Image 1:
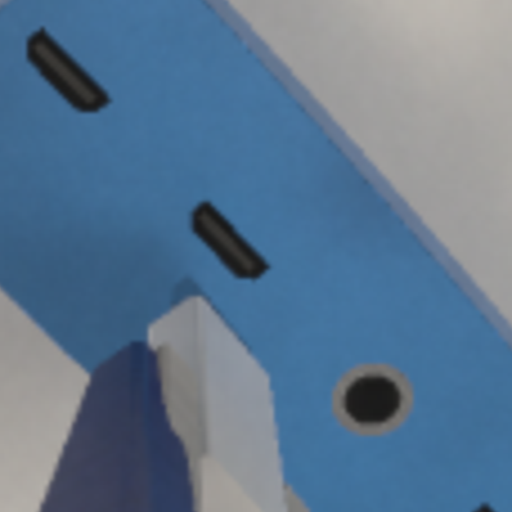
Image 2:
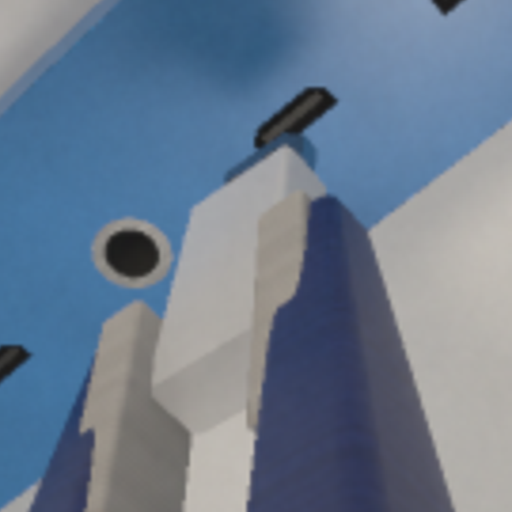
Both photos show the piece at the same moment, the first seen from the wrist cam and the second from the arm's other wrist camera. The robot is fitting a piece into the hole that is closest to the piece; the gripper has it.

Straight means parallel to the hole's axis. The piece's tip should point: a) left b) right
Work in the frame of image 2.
a

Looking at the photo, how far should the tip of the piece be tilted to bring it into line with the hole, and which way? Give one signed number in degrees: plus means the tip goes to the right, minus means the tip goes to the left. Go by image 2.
-2°

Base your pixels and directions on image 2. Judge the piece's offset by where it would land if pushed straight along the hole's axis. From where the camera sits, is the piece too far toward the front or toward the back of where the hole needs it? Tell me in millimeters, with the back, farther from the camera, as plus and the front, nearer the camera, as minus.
-2.6 mm

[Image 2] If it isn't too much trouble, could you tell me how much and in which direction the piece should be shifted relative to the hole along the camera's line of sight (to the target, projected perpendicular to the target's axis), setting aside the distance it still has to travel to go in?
2.6 mm away from the camera

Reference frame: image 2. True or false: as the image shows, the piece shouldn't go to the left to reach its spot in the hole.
True

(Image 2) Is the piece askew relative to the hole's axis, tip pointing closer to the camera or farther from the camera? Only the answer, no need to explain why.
Closer

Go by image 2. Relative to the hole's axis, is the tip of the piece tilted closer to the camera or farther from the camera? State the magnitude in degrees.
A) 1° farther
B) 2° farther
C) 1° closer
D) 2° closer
D
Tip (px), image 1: (206, 320)
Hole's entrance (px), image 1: (226, 243)
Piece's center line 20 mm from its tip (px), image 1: (212, 395)
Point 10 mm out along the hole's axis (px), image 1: (227, 271)
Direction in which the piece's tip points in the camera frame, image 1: [0.02, -0.51, 0.86]
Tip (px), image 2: (265, 164)
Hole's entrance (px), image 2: (292, 120)
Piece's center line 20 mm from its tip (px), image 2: (250, 245)
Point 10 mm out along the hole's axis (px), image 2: (289, 150)
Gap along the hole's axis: 20.1 mm
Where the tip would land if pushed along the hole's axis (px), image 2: (272, 102)
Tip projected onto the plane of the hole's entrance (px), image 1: (206, 261)

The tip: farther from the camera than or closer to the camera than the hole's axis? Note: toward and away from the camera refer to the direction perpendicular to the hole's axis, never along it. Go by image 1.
Farther

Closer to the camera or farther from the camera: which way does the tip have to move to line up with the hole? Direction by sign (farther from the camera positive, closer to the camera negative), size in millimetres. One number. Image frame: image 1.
-2.7
